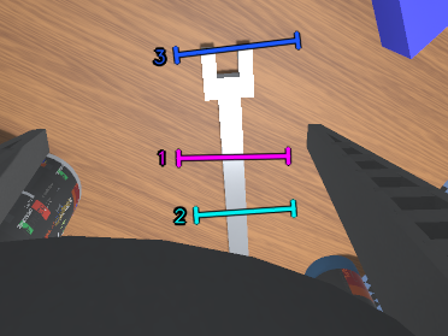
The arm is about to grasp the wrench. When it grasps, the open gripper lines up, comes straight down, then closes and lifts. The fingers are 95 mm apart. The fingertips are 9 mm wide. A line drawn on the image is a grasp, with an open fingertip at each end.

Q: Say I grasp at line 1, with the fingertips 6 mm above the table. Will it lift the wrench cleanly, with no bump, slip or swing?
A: Yes.
